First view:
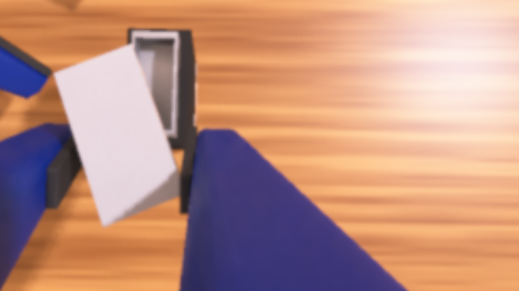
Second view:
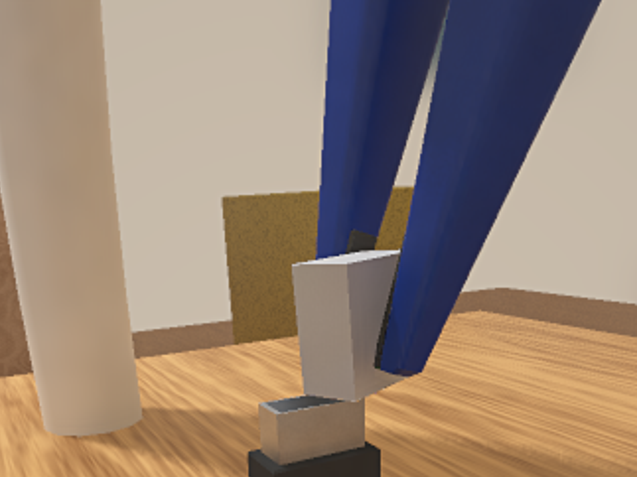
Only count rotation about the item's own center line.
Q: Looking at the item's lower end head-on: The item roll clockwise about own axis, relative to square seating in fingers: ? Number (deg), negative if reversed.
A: 23
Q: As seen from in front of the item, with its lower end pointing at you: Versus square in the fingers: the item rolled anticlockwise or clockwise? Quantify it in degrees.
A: 23° clockwise
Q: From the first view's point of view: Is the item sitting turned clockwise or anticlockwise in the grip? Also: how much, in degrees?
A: 23° anticlockwise
